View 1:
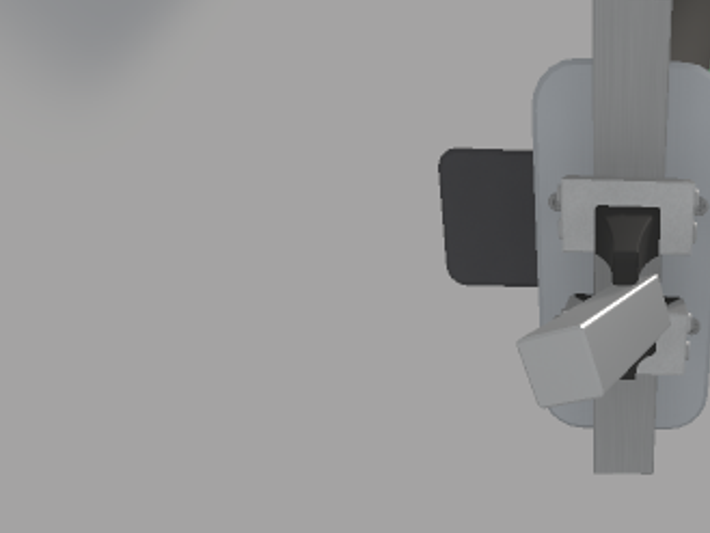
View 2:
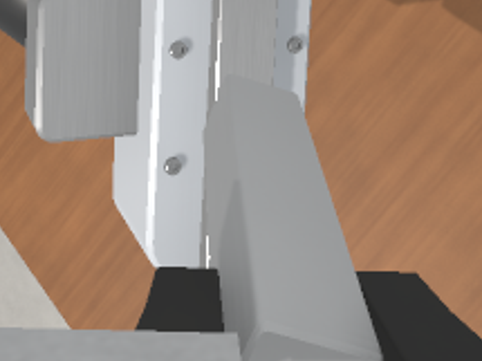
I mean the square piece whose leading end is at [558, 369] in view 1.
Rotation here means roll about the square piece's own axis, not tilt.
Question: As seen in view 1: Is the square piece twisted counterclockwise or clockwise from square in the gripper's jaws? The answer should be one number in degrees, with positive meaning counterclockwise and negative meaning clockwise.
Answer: +19
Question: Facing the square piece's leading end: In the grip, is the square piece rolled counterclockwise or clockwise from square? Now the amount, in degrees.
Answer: counterclockwise, 19°
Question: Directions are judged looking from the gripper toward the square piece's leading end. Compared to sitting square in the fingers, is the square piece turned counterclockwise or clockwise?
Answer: clockwise
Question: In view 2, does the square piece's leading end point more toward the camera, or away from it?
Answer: away
